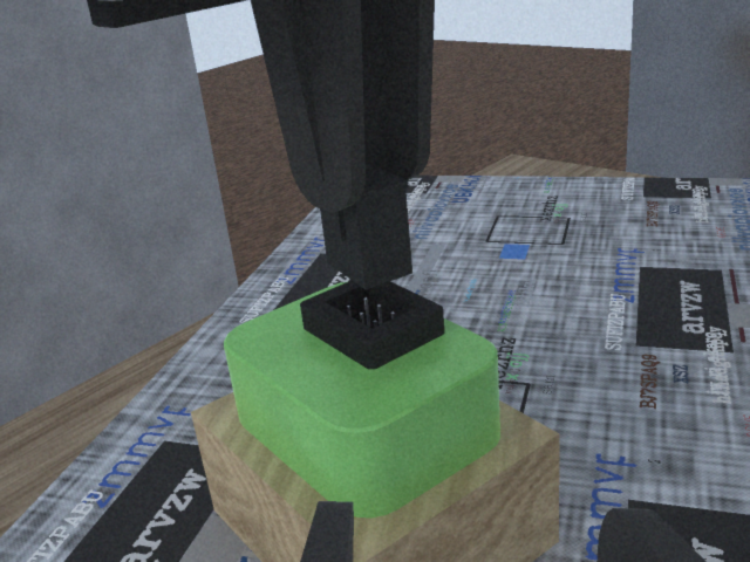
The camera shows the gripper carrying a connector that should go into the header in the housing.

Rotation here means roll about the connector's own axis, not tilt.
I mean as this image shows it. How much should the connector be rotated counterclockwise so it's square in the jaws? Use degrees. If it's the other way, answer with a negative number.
+14

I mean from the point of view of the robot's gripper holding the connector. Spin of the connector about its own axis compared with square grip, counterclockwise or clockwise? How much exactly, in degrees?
clockwise, 14°

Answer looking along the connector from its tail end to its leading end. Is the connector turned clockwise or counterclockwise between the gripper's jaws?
clockwise
